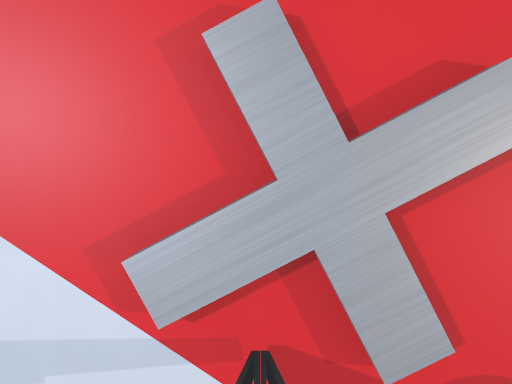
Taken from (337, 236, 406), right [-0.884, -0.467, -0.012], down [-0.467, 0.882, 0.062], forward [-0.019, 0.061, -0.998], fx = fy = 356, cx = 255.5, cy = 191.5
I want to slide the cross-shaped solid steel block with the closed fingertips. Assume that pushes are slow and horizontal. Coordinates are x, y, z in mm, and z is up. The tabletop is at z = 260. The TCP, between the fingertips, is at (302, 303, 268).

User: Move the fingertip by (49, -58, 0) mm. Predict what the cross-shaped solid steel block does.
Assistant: It slides, and turns clockwise by about 30° (seen from above).
